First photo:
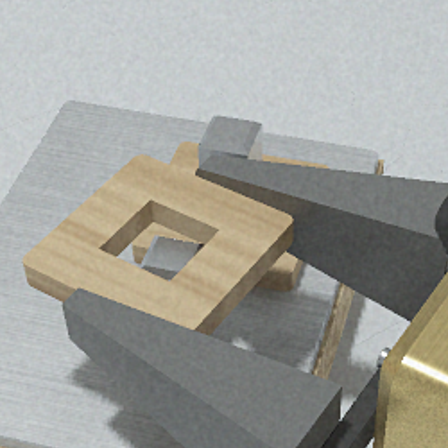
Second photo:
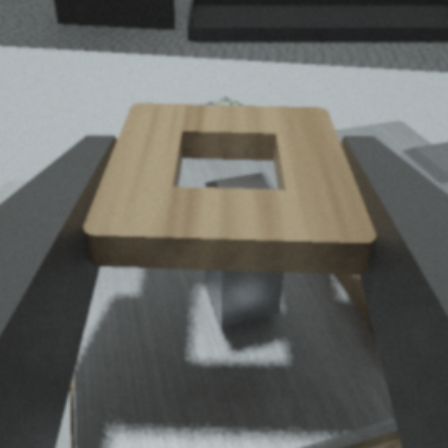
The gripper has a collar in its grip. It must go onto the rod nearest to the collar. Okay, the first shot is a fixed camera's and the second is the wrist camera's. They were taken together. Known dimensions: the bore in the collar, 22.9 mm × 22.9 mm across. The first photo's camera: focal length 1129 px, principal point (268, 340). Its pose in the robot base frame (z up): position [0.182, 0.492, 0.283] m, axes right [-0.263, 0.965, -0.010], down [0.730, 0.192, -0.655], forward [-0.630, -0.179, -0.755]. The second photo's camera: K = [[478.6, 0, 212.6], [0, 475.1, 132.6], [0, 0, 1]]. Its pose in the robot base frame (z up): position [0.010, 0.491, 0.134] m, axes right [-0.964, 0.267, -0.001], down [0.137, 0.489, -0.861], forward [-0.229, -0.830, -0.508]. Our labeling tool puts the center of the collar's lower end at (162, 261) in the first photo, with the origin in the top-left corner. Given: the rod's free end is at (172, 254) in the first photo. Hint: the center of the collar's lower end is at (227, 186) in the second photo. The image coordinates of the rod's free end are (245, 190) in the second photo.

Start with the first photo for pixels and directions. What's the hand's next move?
Twist the collar 17° counterclockwise, as seen from its top. Move the collar 3 mm right and 3 mm away from the camera. Then slide it straight on.
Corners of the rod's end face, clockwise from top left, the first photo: (158, 236), (199, 243), (186, 273), (144, 265)
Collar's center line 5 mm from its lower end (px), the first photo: (160, 247)
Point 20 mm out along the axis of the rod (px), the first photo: (166, 199)
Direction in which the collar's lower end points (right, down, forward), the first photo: [0.01, 0.67, 0.75]
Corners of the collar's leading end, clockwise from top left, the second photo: (134, 128), (322, 133), (371, 276), (85, 267)
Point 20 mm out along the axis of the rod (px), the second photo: (248, 114)
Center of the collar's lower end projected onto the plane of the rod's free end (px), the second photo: (227, 189)
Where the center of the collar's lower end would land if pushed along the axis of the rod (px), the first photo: (162, 263)
